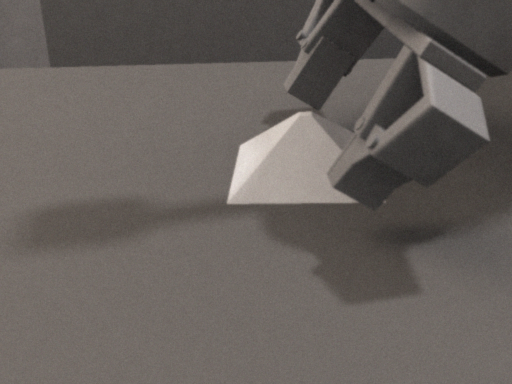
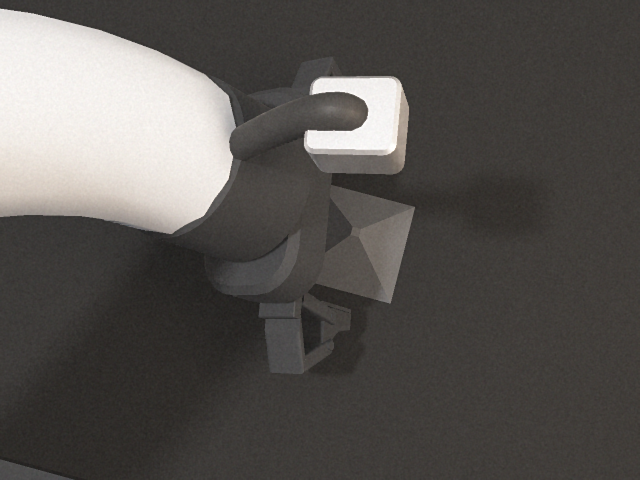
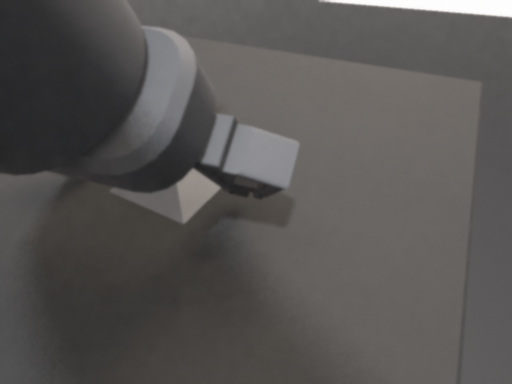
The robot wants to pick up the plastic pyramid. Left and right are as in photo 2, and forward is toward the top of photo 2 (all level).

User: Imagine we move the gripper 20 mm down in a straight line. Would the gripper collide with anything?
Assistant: Yes.
